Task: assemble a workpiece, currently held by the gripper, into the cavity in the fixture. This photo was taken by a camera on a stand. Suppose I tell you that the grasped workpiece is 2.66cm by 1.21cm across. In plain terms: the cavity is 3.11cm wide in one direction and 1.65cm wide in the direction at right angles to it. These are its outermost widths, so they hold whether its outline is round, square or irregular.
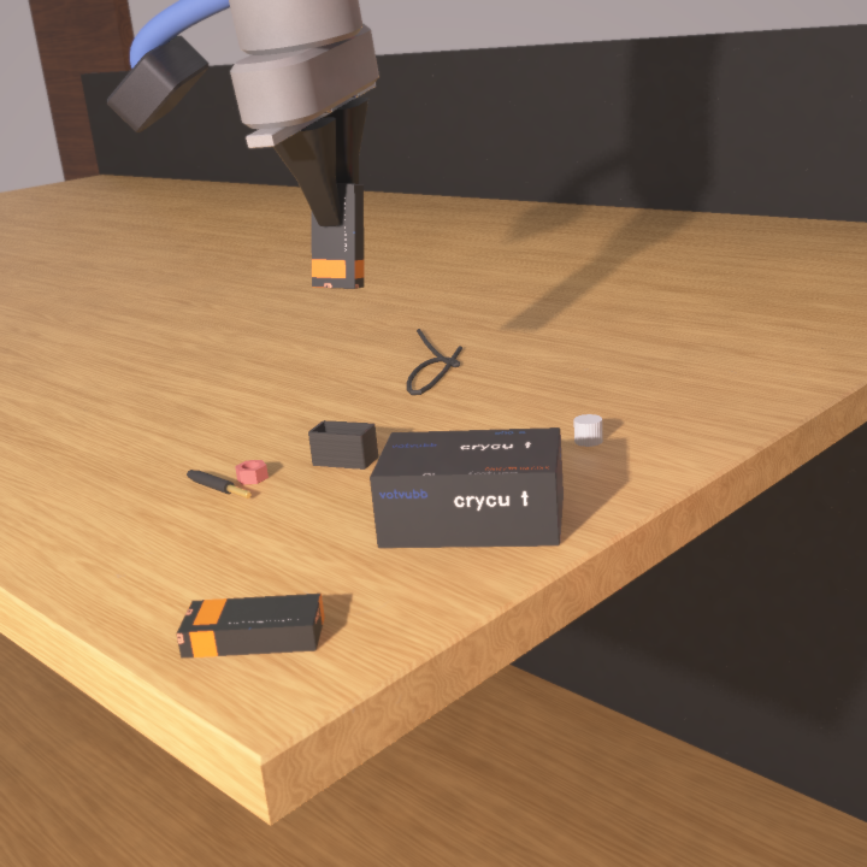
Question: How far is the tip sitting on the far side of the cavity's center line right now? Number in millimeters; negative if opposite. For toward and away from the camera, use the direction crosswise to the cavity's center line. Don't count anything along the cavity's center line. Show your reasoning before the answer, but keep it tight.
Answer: Tip at (338, 287), cavity at (341, 427)
Gap along the axis ≈ 80.7 mm
Pushed straight in, it lands at (353, 421)
Its miss has a component of 4.9 px away from the camera
Scale that way ≈ 0.58 px/mm
Offset = 4.9 / 0.58 = 8.4 mm
Final answer: 8.4
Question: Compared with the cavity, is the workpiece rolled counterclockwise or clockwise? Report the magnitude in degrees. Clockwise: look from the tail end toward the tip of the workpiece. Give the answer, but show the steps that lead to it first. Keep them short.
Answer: Across its tip, its midline runs from (317, 286) to (359, 288)
Matched to the cavity, that would run from (317, 286) to (359, 288)
So it's rolled about 0°
Final answer: 0°
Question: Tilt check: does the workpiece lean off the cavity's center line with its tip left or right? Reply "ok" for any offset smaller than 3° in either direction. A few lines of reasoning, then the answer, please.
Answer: Tip at (338, 287)
50 mm back along its center line: (337, 196)
If it were straight, that would be at (327, 198)
The difference has a component of 10.1 px right
At about 1.82 px/mm, that's 10.1 / 1.82 = 5.5 mm
Its tail end leans asin(5.5 / 50) = 6° that way, so its tip points left
Final answer: Left
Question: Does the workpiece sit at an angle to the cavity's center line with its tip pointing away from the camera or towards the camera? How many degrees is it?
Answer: Towards, 8°
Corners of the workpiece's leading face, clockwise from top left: (312, 287), (321, 285), (364, 287), (354, 289)
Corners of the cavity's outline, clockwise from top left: (311, 431), (324, 421), (371, 424), (359, 434)
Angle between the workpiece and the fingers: 18°
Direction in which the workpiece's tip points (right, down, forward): [-0.01, 0.98, 0.21]
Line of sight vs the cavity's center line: 70°
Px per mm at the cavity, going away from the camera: 0.6
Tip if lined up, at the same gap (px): (325, 292)
